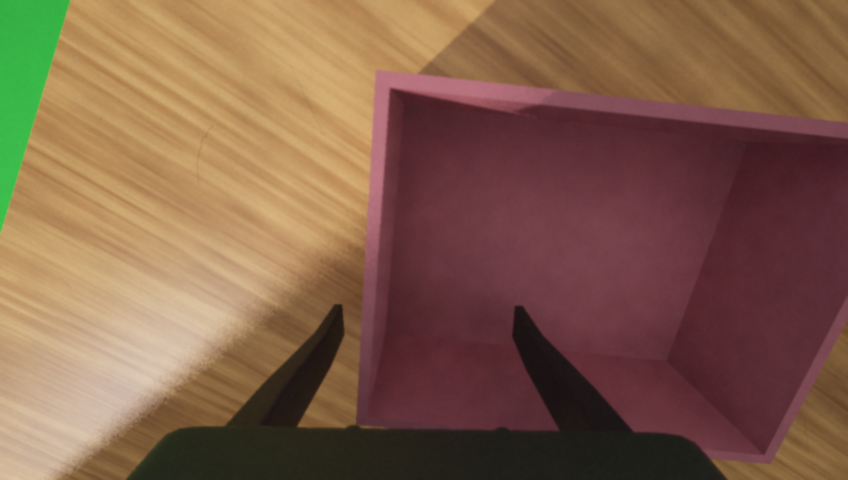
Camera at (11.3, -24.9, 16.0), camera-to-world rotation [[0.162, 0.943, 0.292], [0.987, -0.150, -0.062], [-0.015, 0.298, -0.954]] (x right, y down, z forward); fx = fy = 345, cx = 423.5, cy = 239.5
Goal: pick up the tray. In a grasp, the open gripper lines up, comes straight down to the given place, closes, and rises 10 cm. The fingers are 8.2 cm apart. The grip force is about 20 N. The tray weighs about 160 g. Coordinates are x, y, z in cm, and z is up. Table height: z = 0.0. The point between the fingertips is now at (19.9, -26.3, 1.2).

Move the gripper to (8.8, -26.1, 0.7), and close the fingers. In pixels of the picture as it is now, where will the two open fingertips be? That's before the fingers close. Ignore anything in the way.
(289, 72) and (491, 72)

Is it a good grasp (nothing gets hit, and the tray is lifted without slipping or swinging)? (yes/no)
no

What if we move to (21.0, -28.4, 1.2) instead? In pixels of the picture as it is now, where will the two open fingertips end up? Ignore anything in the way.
(309, 344) and (474, 346)
